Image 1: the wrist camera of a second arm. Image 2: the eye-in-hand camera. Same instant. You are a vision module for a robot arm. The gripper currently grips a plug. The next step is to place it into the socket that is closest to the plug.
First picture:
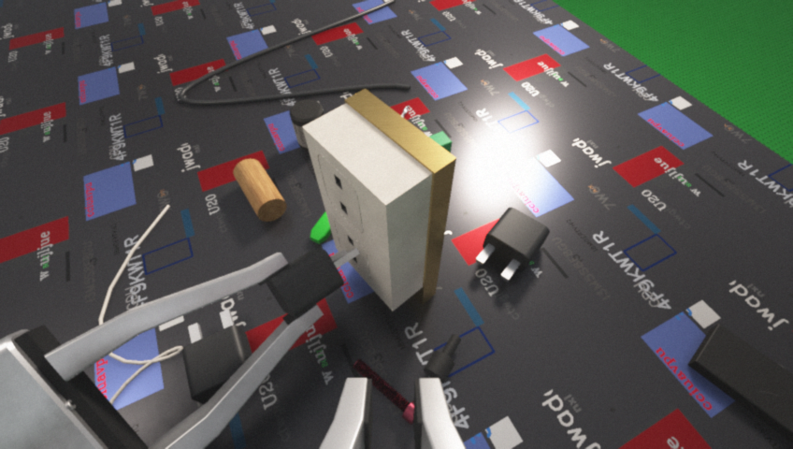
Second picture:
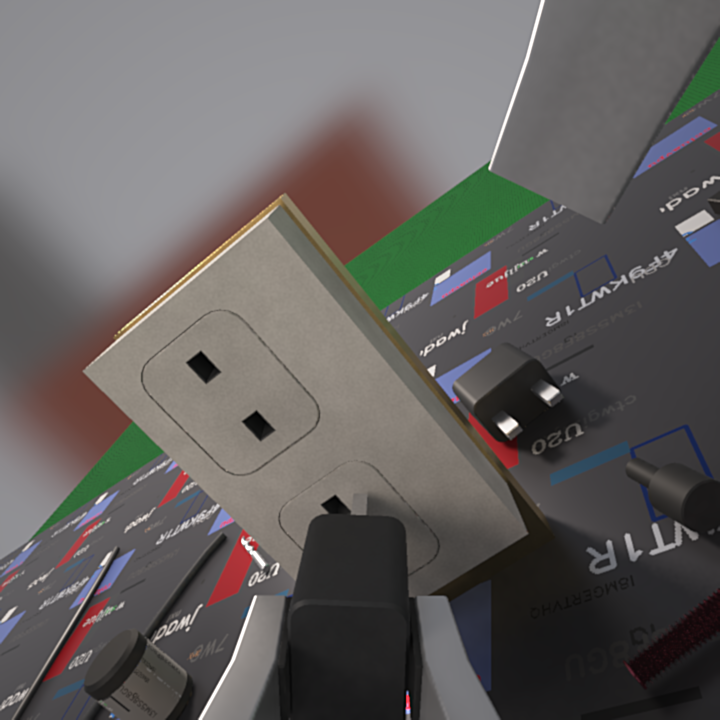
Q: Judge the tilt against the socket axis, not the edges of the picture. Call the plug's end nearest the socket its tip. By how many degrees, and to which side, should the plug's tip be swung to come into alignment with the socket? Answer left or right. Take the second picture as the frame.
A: 3.3 degrees, left

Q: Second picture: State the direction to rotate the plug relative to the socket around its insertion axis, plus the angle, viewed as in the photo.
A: counterclockwise, 38.7°

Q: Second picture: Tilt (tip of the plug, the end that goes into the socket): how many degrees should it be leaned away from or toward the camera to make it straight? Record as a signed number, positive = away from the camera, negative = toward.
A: -3.9°
